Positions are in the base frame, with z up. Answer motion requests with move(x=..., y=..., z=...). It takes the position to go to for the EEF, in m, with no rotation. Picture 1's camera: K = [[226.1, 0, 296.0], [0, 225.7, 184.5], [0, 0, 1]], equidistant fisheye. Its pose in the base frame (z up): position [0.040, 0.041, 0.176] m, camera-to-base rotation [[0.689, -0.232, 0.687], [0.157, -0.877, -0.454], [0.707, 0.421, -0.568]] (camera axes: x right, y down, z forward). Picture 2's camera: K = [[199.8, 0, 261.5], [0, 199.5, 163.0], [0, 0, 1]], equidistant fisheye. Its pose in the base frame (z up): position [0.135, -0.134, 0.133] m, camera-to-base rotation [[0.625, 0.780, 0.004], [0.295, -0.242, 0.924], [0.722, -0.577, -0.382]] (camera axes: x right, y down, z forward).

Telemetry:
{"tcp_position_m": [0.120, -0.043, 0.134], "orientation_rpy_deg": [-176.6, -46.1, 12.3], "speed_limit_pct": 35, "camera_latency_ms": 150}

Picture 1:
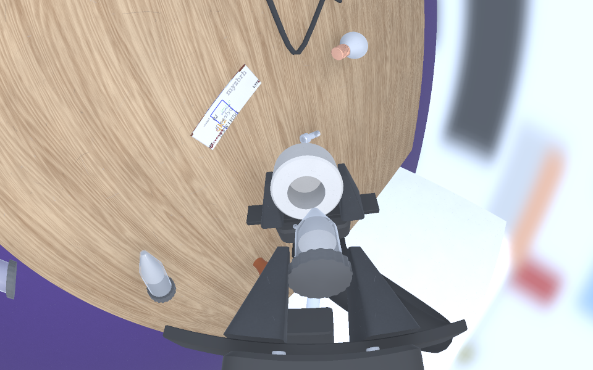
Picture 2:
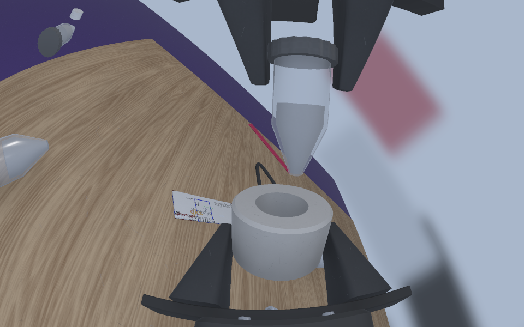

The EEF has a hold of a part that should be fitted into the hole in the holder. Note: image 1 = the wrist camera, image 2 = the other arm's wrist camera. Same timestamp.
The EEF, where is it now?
[0.120, -0.043, 0.134]
